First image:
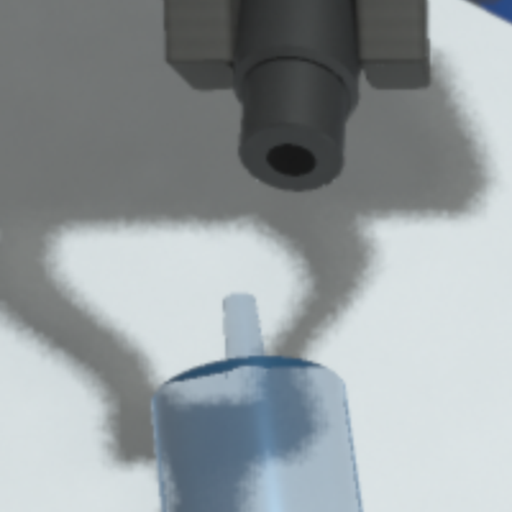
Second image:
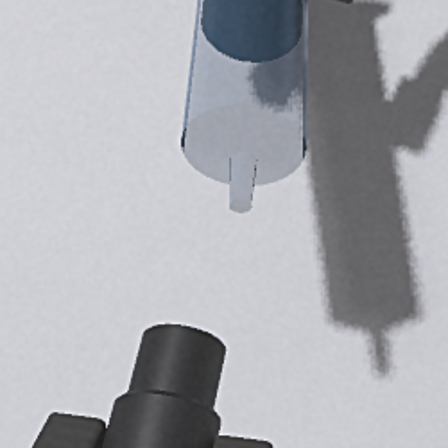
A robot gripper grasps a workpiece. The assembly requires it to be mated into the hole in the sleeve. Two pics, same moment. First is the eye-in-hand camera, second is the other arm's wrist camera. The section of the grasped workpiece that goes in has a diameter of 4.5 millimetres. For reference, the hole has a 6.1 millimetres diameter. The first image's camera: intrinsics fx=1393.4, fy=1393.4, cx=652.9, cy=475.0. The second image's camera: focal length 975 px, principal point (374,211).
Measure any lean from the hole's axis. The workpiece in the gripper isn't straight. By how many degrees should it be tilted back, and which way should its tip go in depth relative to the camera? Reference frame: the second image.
8.7°, tip away from the camera

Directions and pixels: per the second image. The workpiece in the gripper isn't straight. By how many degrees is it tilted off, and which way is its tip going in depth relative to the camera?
8.7°, tip toward the camera

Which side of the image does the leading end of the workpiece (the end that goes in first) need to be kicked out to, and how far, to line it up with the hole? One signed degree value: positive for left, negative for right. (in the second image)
6.9°

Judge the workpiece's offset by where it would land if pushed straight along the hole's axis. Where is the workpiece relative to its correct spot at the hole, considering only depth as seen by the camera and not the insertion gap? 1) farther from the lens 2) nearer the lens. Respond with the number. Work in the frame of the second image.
2

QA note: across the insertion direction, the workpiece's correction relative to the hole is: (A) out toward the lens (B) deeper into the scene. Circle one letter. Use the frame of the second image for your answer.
B

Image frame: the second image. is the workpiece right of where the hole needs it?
yes
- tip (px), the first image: (239,300)
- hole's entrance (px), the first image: (291,160)
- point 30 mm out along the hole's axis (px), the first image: (276,362)
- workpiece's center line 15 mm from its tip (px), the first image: (252,418)
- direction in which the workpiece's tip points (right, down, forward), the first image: [-0.20, -0.92, 0.34]
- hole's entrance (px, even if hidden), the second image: (185,340)
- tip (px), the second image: (240,206)
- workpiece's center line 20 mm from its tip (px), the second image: (246,115)
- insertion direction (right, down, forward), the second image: [-0.12, 0.86, -0.50]
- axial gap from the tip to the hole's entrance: 23.1 mm
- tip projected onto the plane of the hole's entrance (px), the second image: (211,337)
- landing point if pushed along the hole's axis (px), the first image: (252,146)

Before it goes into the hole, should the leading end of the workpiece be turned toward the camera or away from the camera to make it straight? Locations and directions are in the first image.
away
